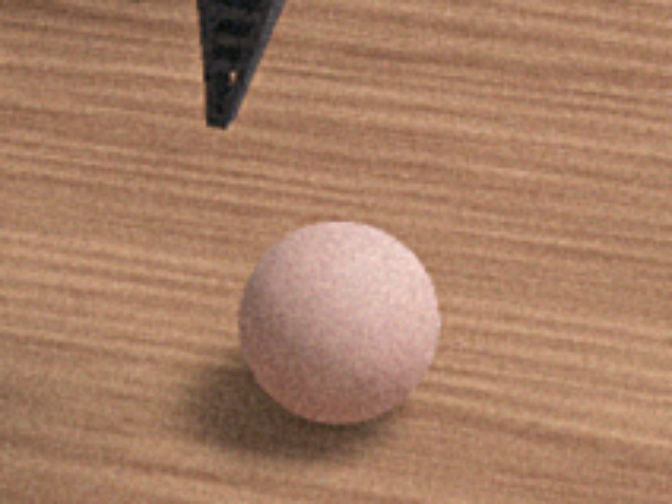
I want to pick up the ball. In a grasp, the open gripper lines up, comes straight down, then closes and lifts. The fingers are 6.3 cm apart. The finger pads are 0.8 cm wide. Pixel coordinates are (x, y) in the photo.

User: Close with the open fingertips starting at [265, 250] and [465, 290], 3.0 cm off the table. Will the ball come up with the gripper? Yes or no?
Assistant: No
